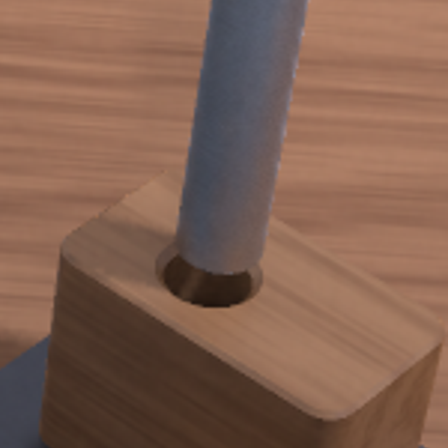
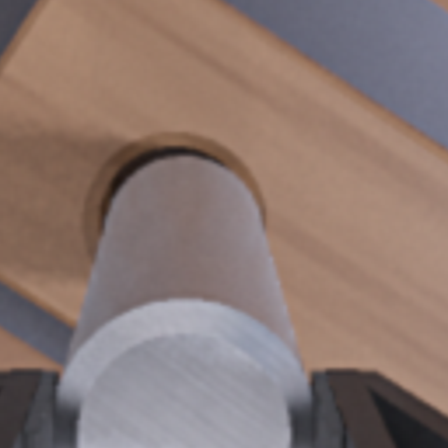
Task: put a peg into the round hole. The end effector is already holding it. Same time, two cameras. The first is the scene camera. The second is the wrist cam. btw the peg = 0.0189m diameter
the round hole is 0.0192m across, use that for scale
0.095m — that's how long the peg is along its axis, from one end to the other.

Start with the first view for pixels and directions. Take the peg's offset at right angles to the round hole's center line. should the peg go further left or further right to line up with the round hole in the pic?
further left
